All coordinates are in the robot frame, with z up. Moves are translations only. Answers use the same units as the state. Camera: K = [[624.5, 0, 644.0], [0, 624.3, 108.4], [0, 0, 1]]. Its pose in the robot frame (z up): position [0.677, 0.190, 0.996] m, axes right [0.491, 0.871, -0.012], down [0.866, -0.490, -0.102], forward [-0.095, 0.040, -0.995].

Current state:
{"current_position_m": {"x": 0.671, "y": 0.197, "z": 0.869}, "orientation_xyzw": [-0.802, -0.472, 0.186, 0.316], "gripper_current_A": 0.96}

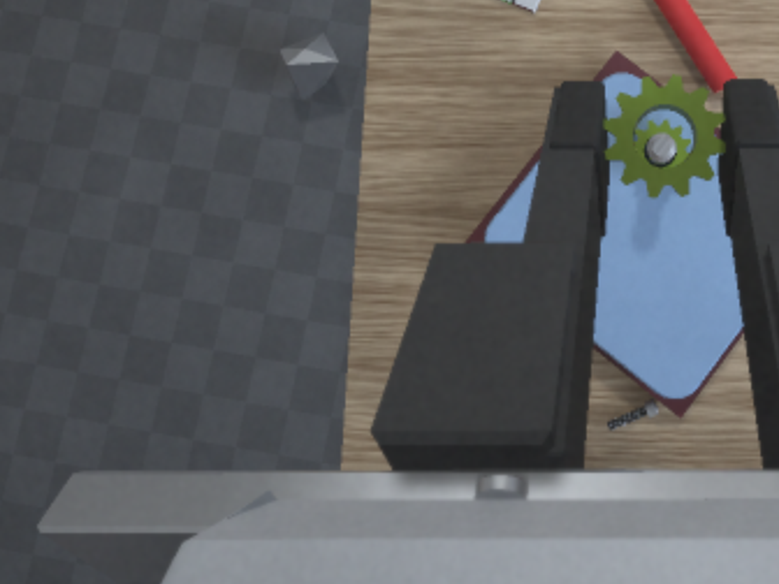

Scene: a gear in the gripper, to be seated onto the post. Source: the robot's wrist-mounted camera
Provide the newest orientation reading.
[-0.802, -0.472, 0.186, 0.316]

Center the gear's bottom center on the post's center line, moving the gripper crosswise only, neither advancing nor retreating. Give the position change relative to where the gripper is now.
{"x": -0.001, "y": 0.001, "z": 0.000}

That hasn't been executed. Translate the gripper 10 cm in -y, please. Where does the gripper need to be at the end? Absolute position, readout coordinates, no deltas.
{"x": 0.671, "y": 0.097, "z": 0.869}
